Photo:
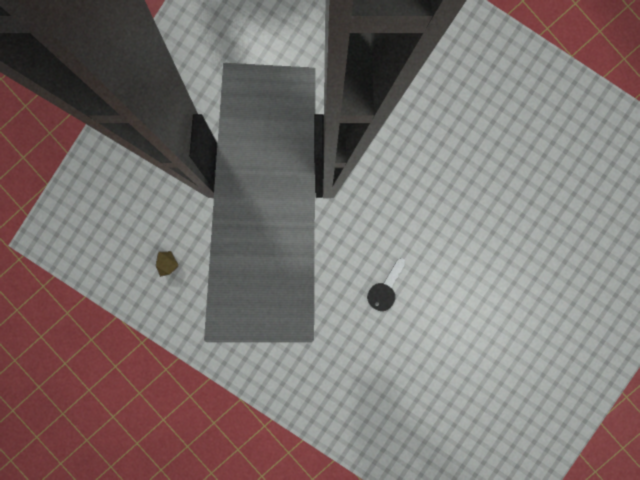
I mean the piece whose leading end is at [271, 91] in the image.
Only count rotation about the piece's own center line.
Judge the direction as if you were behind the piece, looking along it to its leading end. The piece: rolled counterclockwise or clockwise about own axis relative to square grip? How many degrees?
clockwise, 5°
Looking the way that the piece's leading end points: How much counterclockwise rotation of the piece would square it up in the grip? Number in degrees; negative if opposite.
5
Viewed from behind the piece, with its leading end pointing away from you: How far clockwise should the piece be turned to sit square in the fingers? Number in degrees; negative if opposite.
-5
